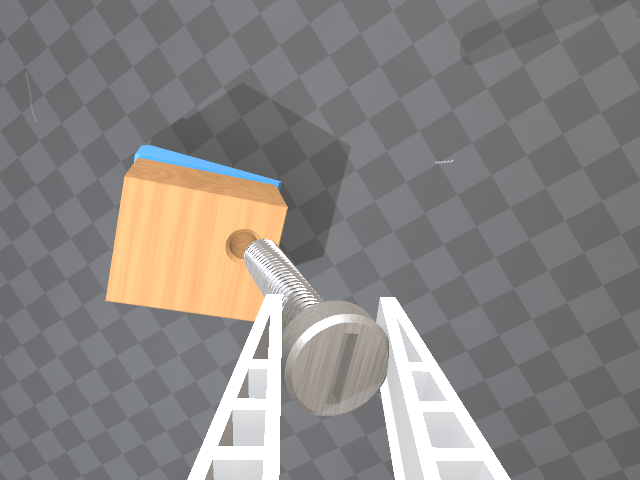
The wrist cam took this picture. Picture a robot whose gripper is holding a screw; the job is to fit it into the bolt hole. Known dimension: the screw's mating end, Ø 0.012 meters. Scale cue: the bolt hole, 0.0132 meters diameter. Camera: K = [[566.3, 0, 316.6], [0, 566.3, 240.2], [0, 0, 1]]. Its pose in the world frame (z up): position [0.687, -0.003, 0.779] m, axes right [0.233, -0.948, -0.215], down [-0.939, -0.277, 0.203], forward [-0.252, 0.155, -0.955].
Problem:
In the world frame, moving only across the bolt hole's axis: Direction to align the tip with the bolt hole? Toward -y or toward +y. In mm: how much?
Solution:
-y, 4 mm
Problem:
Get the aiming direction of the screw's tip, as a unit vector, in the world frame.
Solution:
[-0.02, 0.52, -0.85]
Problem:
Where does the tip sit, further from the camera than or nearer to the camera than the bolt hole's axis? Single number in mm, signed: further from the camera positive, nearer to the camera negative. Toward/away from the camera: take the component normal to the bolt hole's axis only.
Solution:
-23
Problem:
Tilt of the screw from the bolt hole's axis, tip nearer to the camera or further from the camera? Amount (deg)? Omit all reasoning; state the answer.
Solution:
Nearer, 2°
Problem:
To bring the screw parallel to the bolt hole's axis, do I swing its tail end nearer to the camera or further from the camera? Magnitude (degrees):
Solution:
Nearer, 2°
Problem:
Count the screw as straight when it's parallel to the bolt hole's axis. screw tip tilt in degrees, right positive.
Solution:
-7
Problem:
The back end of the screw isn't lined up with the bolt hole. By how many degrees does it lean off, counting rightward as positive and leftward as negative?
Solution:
+7°
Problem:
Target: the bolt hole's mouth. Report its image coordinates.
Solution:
(244, 246)
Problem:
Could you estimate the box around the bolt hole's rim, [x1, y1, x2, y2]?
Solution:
[229, 233, 258, 260]
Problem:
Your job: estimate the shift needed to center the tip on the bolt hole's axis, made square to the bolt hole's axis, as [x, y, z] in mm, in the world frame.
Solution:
[-23.1, -4.1, -1.8]
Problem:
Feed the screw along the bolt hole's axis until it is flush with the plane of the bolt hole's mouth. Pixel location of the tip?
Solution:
(244, 196)
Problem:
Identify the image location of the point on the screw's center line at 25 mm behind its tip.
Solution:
(282, 285)
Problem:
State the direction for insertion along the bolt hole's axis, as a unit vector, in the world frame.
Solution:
[0.00, 0.40, -0.92]
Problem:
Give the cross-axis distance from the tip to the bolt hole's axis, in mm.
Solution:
23 mm
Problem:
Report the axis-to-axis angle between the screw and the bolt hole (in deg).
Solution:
8°
